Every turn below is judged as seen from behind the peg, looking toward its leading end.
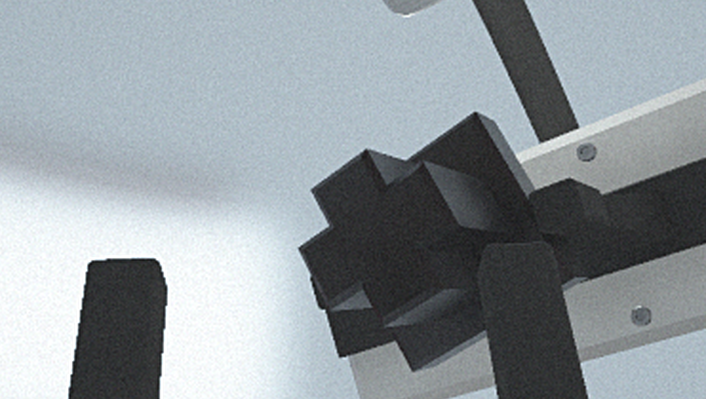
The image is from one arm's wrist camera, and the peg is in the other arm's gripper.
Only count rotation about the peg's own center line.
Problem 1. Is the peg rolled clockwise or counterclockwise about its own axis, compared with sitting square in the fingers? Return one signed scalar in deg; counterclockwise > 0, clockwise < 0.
-13
